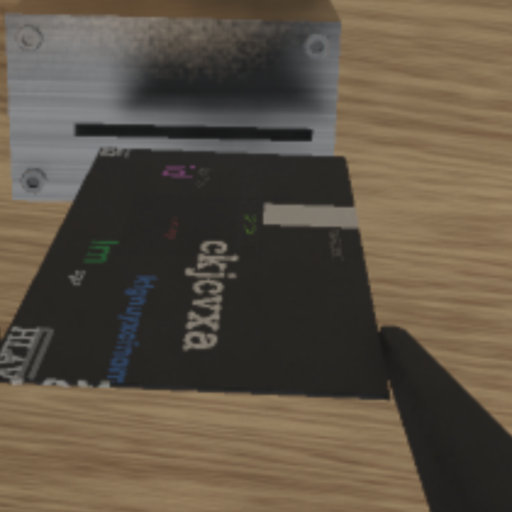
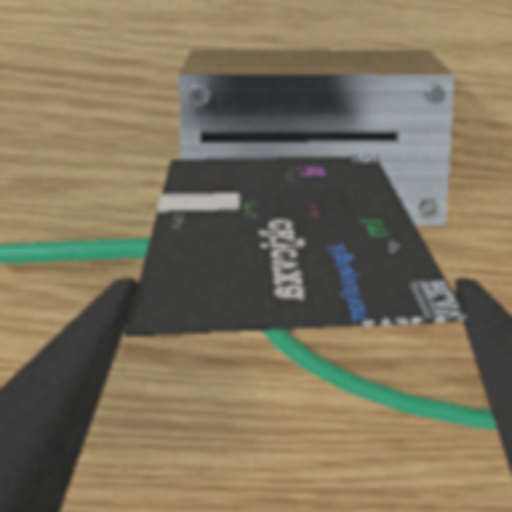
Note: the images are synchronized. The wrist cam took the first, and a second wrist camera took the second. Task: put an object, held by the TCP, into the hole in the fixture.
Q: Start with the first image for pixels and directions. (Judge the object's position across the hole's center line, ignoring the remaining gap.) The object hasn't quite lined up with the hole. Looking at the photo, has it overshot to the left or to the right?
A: It has overshot to the right.
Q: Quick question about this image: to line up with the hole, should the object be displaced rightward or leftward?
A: It should be displaced leftward.
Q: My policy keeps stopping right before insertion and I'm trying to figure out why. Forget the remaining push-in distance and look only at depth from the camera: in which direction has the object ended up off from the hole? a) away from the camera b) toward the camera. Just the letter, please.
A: b
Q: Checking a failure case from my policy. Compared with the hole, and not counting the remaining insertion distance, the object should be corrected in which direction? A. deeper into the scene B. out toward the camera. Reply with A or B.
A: A
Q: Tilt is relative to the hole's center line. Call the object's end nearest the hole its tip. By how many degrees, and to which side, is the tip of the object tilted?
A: 2° to the right
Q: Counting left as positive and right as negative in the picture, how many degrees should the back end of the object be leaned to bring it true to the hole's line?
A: -2°
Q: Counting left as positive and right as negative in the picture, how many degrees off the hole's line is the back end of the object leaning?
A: 2°
